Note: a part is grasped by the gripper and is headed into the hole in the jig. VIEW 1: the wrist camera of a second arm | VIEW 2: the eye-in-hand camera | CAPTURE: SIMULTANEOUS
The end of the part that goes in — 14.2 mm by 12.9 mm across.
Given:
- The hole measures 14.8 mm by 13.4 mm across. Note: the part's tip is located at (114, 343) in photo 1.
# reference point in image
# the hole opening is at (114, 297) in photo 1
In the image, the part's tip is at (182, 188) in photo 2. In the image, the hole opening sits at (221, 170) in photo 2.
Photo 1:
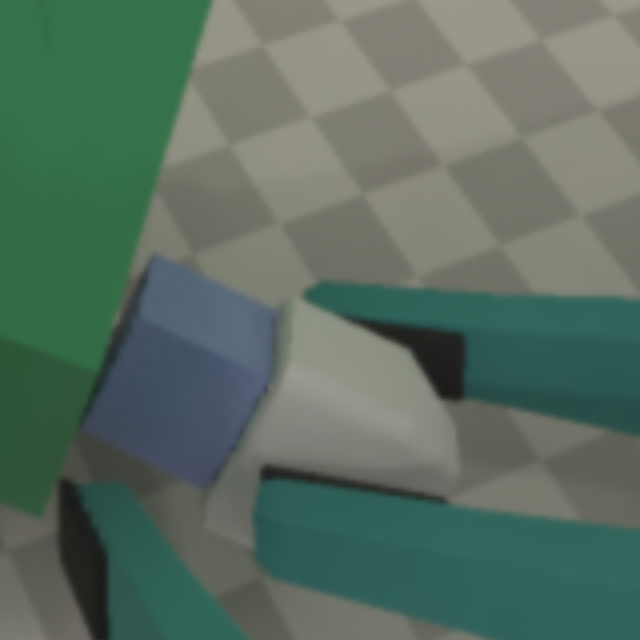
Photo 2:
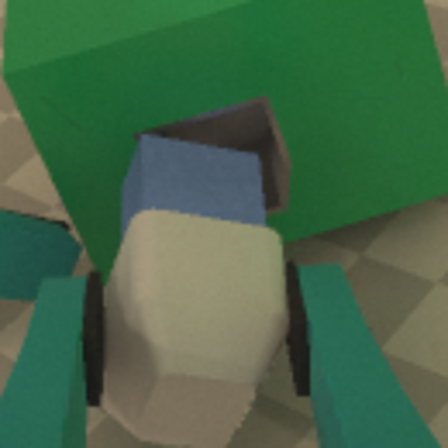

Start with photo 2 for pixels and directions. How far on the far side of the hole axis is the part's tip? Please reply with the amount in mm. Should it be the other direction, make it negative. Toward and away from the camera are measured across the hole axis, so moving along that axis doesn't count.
0.9
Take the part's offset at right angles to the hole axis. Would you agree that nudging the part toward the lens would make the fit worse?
No
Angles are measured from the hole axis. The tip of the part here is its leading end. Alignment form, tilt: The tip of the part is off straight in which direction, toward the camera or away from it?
The tip is off straight by 5.5° toward the camera.
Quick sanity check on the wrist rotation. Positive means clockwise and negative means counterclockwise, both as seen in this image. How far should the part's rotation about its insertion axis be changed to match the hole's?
-32.9°
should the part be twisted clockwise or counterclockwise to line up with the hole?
counterclockwise
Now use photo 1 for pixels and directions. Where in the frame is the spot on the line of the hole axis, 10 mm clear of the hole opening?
(217, 334)
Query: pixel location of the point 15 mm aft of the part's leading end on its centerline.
(266, 416)
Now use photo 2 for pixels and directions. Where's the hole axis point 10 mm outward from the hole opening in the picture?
(230, 229)
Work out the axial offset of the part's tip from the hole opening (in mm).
1.2 mm
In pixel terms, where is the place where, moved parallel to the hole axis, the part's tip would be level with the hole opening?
(181, 181)
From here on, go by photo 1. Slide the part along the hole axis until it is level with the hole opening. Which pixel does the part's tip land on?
(101, 338)
